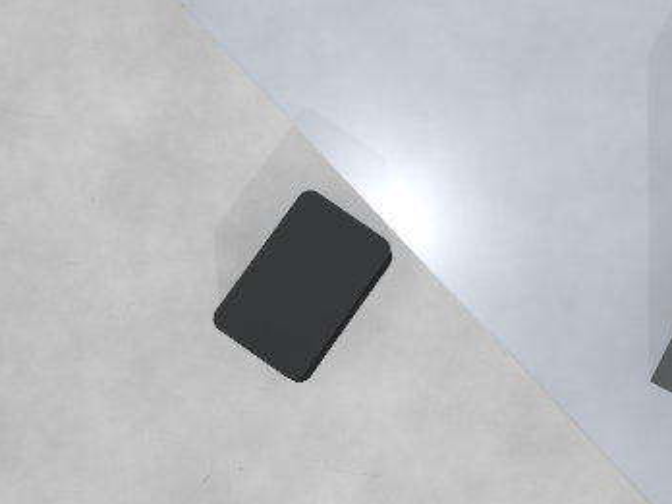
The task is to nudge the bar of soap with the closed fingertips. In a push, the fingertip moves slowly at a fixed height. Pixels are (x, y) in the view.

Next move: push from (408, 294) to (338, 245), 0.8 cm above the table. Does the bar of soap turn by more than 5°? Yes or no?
Yes
